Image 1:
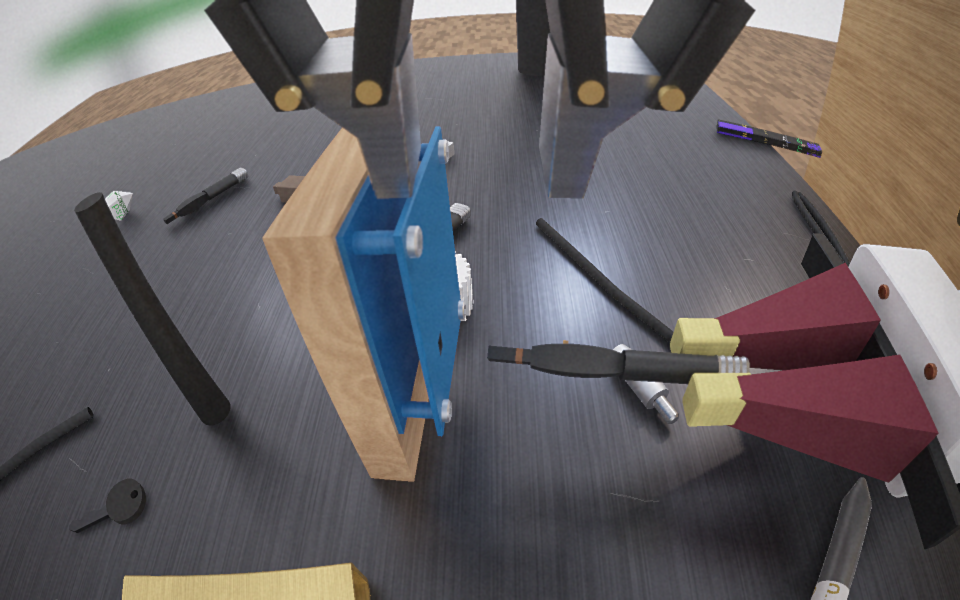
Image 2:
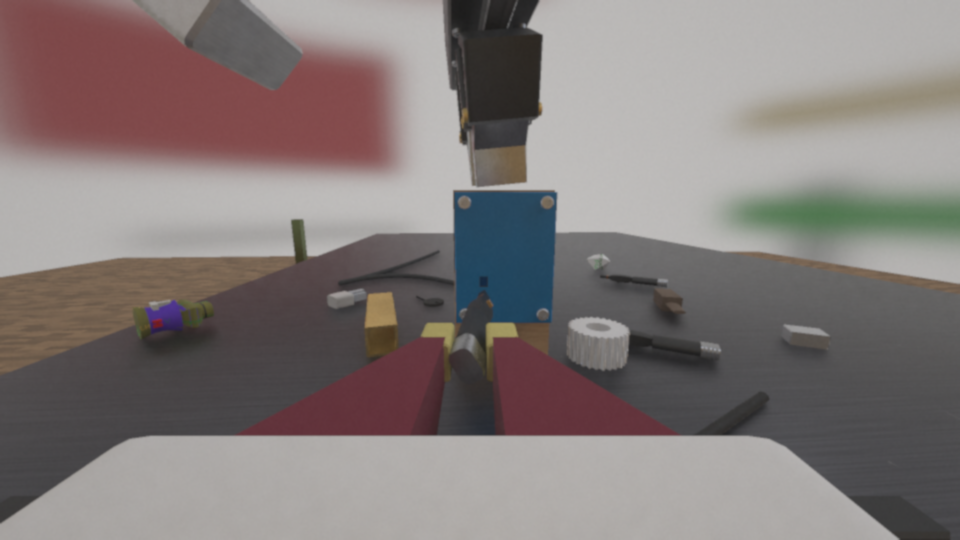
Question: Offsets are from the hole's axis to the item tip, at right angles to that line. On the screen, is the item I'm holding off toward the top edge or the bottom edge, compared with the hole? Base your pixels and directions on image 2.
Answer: bottom
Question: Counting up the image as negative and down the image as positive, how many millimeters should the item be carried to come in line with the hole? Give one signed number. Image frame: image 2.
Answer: -4 mm
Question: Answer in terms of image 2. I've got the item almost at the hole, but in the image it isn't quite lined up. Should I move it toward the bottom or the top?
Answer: top
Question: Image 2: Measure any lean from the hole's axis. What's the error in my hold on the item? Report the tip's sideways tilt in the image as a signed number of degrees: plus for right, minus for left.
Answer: 5°
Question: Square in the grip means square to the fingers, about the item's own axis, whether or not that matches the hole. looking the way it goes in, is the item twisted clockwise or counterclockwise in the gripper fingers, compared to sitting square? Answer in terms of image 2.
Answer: counterclockwise
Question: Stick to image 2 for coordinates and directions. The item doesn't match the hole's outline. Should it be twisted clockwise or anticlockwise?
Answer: clockwise
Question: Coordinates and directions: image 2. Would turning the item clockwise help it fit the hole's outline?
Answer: Yes.
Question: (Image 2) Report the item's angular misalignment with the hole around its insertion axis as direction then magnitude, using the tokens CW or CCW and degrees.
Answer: CCW 31
